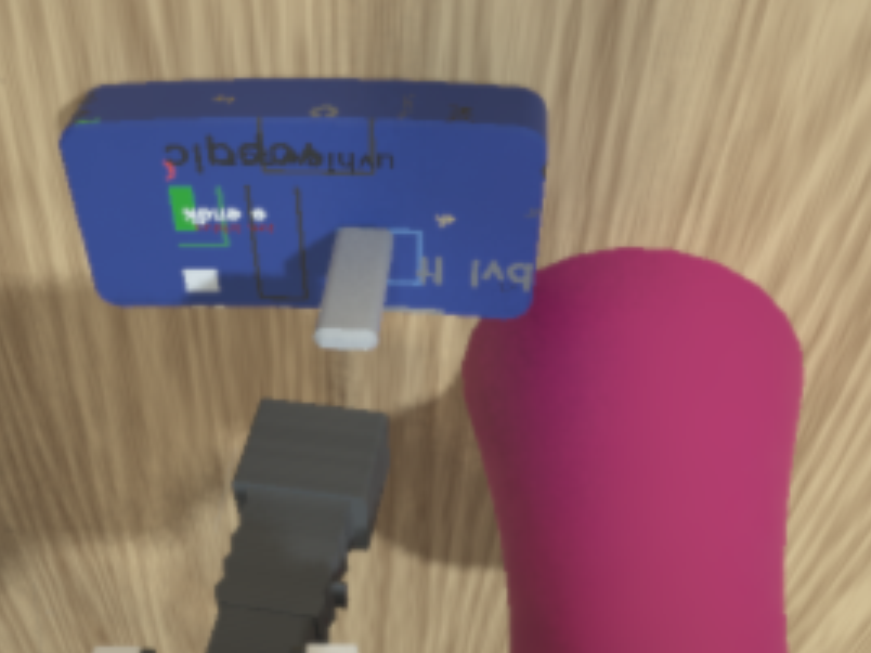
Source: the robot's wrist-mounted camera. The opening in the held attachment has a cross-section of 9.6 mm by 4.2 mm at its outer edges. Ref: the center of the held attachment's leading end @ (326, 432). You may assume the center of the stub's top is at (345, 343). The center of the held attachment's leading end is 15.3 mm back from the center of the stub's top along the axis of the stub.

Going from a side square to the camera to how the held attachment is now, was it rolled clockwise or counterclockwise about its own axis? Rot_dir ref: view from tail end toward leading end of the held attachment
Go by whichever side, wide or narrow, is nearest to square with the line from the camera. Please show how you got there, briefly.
Across its leading end, its midline runs from (264, 424) to (389, 440)
Square to the camera, that would run from (264, 415) to (387, 449)
So it's rolled about 14° counterclockwise
So: counterclockwise
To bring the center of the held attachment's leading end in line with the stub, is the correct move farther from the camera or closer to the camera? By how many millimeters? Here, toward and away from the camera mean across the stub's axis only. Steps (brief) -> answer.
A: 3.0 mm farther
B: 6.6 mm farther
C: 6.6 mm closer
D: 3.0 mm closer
Leading end at (326, 432), stub at (345, 343)
Gap along the axis ≈ 15.3 mm
Pushed straight on, it lands at (340, 357)
Its miss has a component of 14.8 px farther from the camera
Scale that way ≈ 4.99 px/mm
Offset = 14.8 / 4.99 = 3.0 mm
So: D
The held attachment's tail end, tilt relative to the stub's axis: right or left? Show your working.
Leading end at (326, 432)
30 mm back along its center line: (273, 618)
If it were straight, that would be at (294, 612)
The difference has a component of 20.7 px left
At about 8.19 px/mm, that's 20.7 / 8.19 = 2.5 mm
Its tail end leans asin(2.5 / 30) = 5° that way, so its leading end points right
So: left
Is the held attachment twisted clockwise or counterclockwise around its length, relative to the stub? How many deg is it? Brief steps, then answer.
Across its leading end, its midline runs from (264, 424) to (389, 440)
Matched to the stub, that would run from (264, 424) to (389, 440)
So it's rolled about 0°
So: 0°
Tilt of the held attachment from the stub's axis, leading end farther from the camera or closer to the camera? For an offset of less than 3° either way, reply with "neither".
closer
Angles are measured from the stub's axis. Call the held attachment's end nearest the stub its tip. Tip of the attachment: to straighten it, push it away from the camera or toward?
Away
